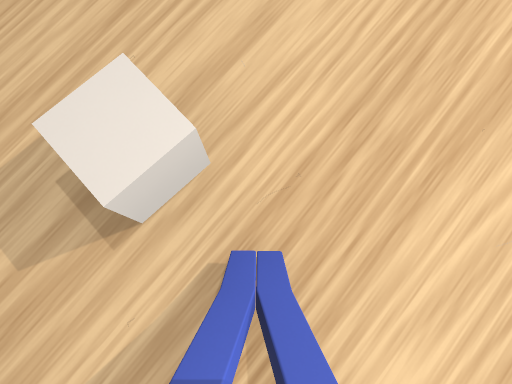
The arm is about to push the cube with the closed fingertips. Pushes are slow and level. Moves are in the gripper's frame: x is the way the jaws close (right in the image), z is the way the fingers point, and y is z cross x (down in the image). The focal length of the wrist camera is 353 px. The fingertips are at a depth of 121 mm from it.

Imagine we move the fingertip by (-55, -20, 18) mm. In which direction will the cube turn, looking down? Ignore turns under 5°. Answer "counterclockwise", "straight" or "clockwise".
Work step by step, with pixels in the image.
The push goes from (256, 261) to (106, 181).
In the image, it goes mostly left.
The center of mass is at (133, 146). Projected to the push's height, it's at (144, 157).
The push's line passes below the center of mass.
Pushing left, below the center of mass, turns it clockwise.
Answer: clockwise
